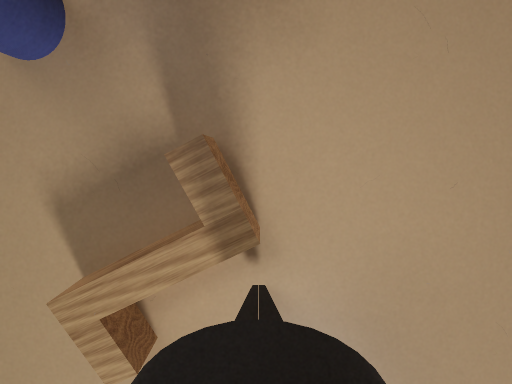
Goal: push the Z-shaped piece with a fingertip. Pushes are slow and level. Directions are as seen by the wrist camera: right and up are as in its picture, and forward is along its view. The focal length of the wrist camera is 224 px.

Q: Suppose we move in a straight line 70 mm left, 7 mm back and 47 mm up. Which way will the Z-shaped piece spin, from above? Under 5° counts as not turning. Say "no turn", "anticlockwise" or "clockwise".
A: anticlockwise
